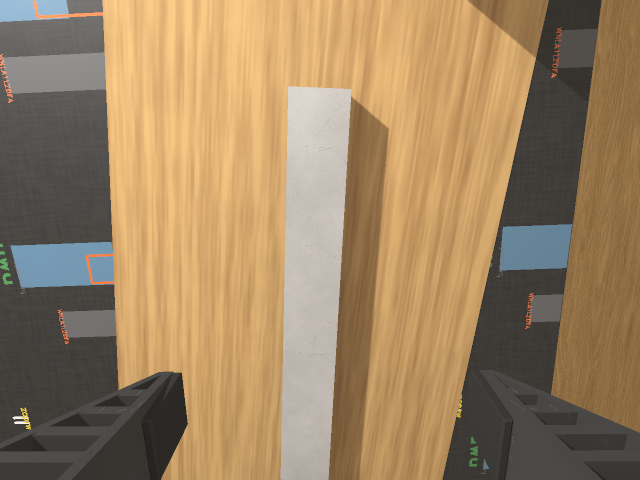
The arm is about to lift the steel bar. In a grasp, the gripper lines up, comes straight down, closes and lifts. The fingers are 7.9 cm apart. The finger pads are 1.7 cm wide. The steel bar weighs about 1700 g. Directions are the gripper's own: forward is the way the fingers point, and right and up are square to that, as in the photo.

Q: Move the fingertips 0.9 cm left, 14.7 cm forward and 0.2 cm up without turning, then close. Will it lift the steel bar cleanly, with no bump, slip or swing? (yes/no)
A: no

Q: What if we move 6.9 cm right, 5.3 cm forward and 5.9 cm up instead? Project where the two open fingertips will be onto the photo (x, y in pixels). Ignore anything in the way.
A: [401, 171] and [611, 169]

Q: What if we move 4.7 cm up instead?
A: [166, 234] and [484, 231]

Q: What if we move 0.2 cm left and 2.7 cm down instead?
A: [188, 475] and [453, 475]

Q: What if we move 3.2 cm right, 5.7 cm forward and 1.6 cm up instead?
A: [305, 275] and [495, 273]
